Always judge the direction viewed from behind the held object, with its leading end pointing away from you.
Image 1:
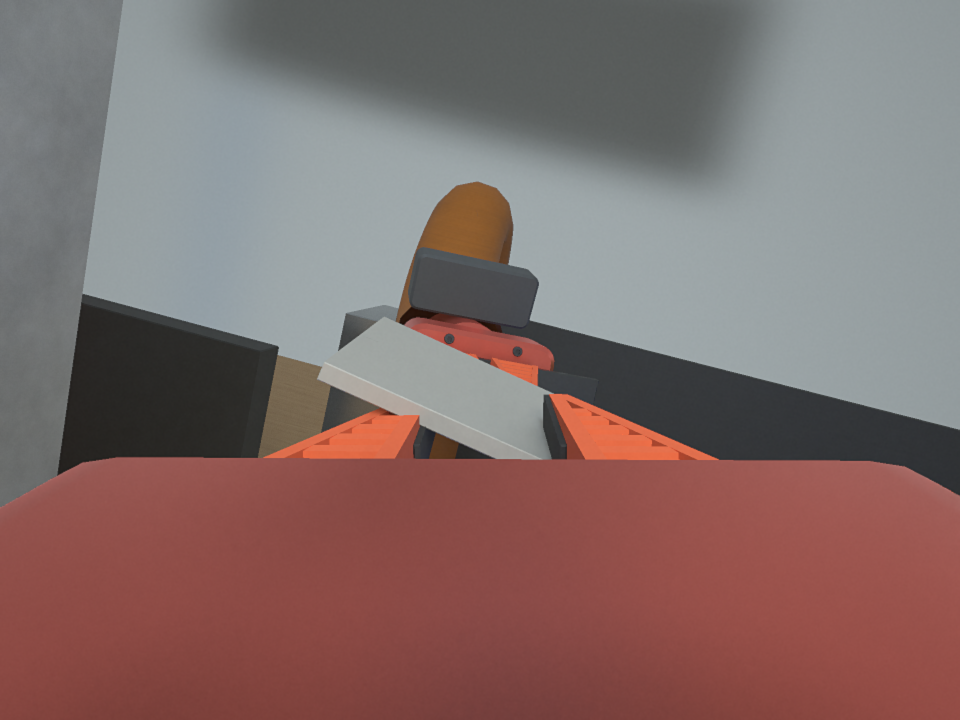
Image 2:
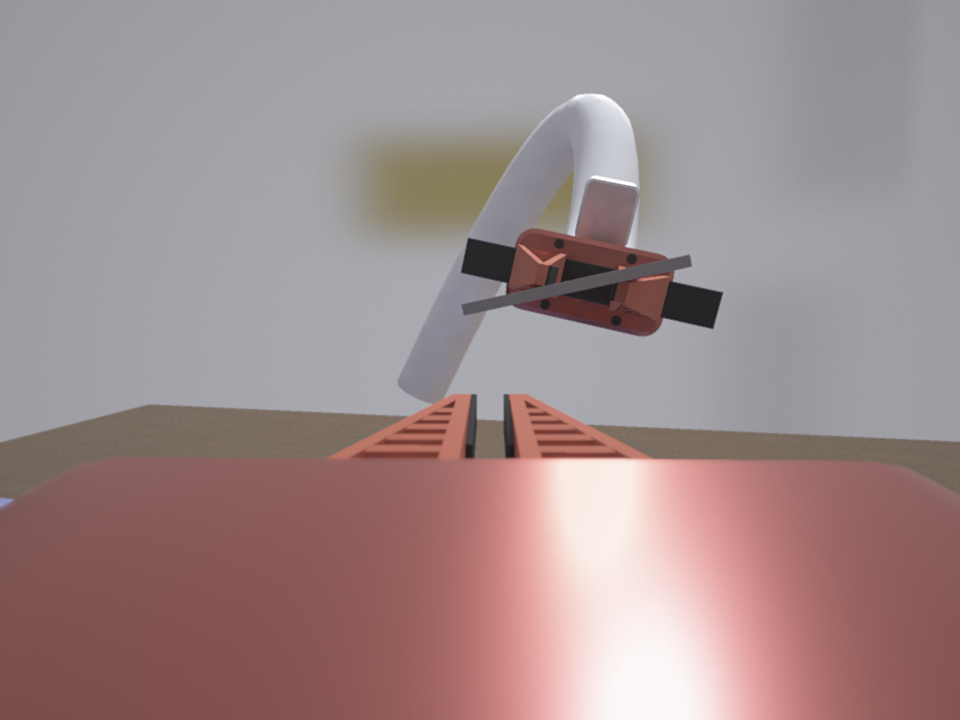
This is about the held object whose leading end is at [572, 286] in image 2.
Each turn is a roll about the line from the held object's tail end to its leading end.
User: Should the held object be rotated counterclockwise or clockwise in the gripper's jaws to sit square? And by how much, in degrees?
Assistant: counterclockwise, 25°

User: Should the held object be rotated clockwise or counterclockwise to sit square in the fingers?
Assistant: counterclockwise

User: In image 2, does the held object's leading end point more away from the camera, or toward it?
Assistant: toward
